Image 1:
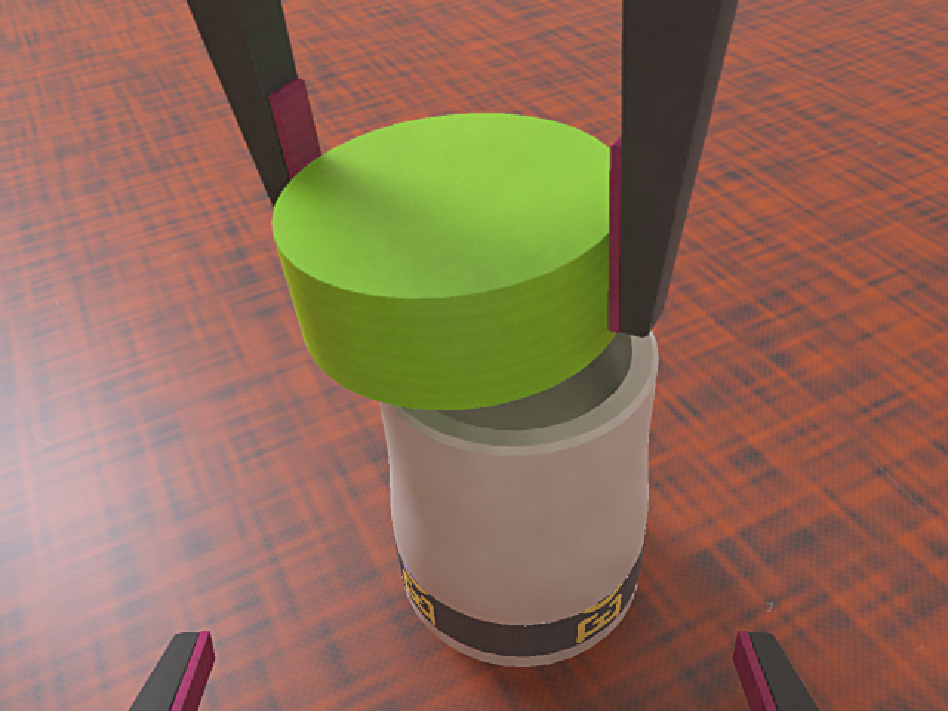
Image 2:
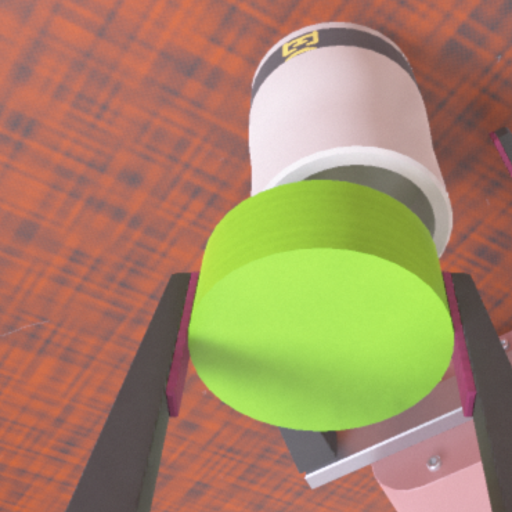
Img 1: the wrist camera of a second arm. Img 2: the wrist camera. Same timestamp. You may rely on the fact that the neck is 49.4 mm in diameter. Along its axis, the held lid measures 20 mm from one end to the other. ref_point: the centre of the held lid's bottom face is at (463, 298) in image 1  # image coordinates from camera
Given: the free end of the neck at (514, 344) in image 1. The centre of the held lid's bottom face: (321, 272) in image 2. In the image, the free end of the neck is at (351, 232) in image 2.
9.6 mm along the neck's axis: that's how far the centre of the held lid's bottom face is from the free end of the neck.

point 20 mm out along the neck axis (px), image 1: (512, 249)
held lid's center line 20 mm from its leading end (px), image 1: (449, 193)
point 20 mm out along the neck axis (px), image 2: (360, 297)
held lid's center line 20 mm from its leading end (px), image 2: (321, 345)
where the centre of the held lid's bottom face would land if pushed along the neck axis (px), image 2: (318, 242)
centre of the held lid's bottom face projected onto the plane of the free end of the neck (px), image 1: (466, 341)
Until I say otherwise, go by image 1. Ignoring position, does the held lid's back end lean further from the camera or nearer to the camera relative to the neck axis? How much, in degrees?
further, 2°
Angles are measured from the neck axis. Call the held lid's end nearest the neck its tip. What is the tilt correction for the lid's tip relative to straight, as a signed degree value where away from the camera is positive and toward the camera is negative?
+2°
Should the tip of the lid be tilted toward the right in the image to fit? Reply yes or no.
no
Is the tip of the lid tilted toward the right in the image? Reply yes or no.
yes
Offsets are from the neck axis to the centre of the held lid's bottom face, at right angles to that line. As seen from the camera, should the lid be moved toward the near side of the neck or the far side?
near
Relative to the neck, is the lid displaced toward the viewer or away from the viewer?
Away from the viewer
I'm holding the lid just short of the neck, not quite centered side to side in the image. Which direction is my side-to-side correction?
Rightward.
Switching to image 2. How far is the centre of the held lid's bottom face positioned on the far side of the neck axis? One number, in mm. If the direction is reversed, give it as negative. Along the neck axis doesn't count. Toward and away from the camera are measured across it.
+2
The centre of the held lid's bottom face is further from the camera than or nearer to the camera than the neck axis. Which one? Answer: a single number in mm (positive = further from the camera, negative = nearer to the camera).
+2
